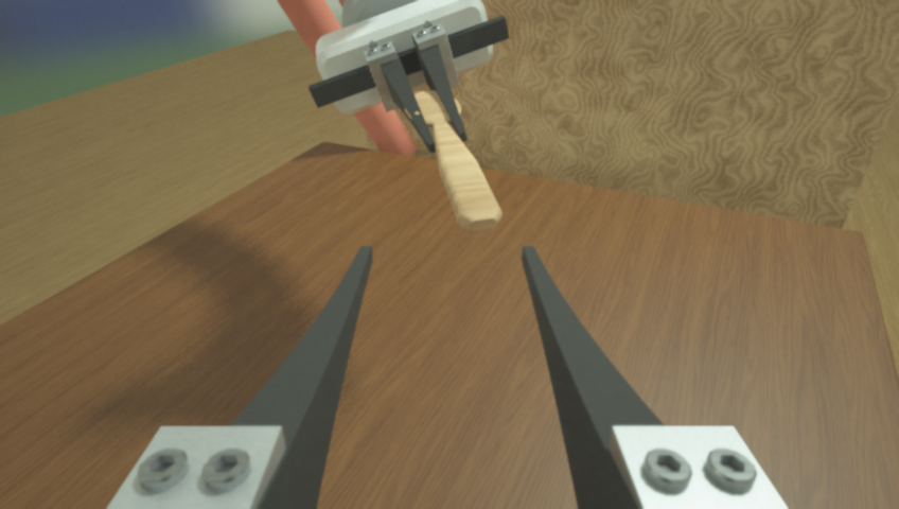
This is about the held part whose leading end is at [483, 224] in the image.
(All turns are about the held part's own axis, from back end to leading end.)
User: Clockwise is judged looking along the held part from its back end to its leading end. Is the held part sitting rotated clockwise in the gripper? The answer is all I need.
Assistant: no

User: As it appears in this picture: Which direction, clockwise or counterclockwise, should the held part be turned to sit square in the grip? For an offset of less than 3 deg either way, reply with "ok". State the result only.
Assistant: counterclockwise

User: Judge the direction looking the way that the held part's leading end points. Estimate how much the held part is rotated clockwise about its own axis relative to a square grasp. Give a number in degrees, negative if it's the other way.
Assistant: -14

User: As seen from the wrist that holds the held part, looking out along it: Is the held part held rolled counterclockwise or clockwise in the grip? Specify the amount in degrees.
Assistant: counterclockwise, 14 deg
